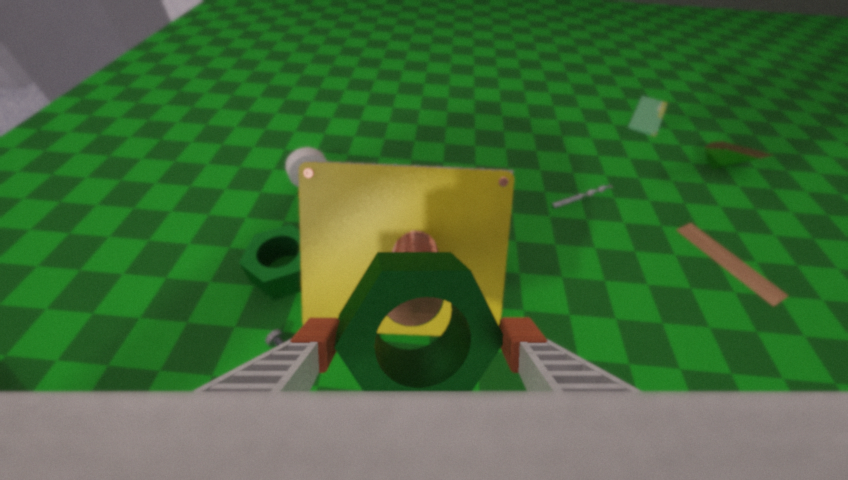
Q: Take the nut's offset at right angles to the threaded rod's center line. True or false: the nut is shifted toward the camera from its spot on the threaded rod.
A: True
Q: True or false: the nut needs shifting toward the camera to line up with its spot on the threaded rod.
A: False
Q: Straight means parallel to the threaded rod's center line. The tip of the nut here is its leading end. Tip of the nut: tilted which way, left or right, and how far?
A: 10° to the left
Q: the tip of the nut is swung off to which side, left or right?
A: left
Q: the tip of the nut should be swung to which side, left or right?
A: right
